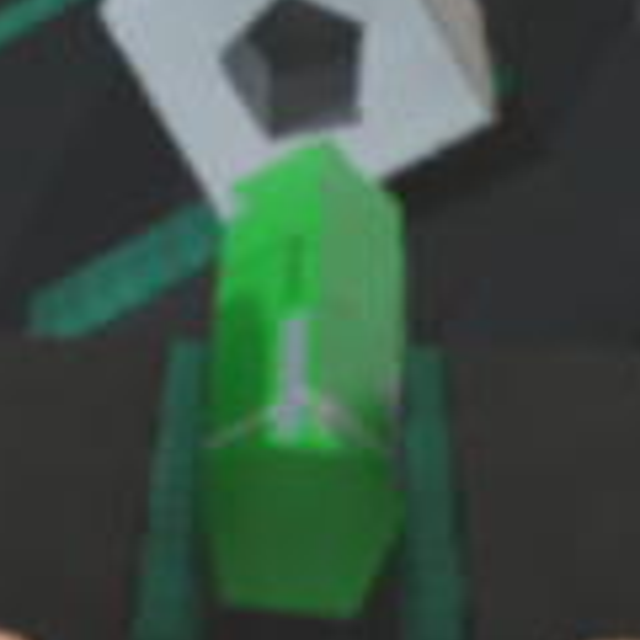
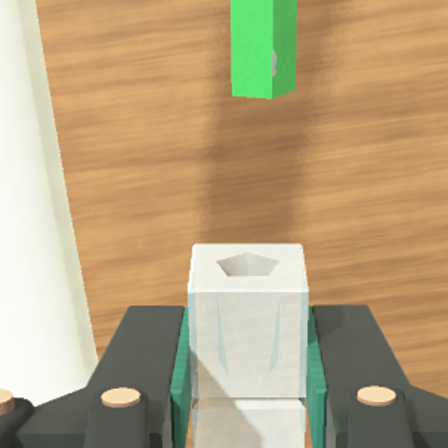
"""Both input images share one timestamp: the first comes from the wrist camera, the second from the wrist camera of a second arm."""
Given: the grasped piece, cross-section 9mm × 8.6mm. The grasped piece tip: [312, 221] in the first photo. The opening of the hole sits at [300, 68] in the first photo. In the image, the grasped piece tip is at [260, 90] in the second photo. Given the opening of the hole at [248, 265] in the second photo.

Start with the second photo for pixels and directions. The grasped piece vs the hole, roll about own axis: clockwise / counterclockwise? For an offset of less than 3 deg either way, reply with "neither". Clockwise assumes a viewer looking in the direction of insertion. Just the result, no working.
clockwise
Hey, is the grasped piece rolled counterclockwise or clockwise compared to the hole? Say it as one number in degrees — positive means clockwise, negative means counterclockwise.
18.0
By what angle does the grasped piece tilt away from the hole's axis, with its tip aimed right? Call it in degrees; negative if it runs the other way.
0.1
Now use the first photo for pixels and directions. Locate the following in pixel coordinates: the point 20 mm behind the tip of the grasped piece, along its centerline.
[306, 348]
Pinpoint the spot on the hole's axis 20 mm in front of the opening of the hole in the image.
[297, 163]
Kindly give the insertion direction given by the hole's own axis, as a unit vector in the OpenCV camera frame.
[-0.01, -0.38, 0.92]
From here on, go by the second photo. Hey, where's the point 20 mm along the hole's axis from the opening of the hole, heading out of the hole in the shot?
[247, 130]
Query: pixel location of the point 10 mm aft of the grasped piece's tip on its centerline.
[260, 12]
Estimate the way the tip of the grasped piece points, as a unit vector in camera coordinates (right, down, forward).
[0.00, 0.87, 0.48]
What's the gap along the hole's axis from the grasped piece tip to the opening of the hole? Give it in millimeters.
25.4 mm
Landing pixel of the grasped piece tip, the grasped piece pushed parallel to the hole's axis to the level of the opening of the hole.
[260, 265]
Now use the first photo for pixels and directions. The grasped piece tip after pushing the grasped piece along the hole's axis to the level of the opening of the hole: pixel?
[314, 94]
